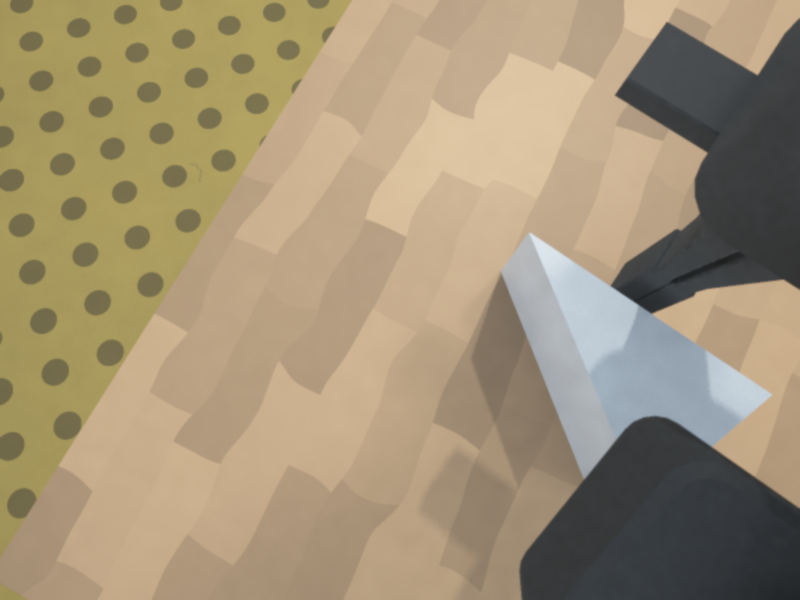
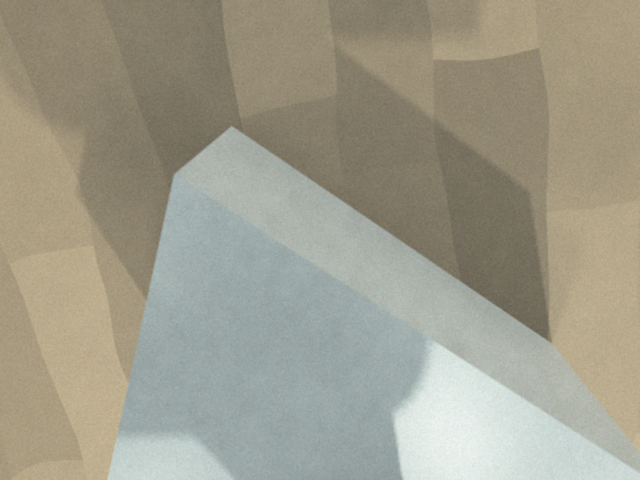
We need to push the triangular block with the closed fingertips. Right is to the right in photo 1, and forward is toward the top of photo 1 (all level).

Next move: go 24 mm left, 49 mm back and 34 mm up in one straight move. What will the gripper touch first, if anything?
The triangular block
